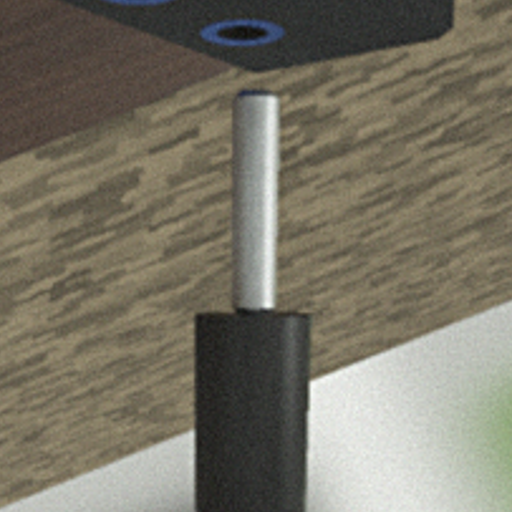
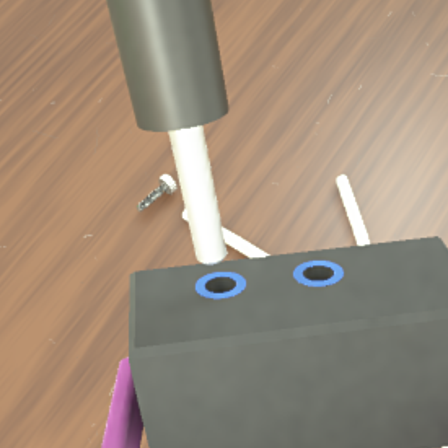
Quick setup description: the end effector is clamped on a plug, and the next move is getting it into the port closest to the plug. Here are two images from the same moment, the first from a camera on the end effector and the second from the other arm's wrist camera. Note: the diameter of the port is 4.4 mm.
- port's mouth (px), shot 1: (242, 32)
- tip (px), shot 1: (255, 91)
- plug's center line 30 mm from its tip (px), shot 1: (251, 447)
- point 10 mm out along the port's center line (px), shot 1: (241, 162)
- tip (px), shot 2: (212, 259)
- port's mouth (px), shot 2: (220, 285)
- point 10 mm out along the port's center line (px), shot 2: (212, 216)
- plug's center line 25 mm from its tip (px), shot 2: (169, 48)
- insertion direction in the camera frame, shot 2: [0.04, 0.76, 0.65]
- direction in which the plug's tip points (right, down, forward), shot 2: [0.12, 0.78, 0.61]
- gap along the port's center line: 4.5 mm
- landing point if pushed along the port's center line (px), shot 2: (216, 289)
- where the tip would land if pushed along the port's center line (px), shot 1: (256, 32)
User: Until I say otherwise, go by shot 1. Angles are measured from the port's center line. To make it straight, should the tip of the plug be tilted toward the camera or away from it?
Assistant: The tip should be tilted 5° away from the camera.
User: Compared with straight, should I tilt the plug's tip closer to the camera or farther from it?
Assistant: Farther from the camera.
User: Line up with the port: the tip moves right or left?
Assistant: left
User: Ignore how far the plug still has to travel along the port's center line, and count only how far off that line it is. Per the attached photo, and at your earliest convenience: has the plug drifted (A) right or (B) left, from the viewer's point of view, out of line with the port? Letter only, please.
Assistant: A
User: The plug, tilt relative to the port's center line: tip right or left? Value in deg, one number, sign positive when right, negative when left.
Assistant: 0
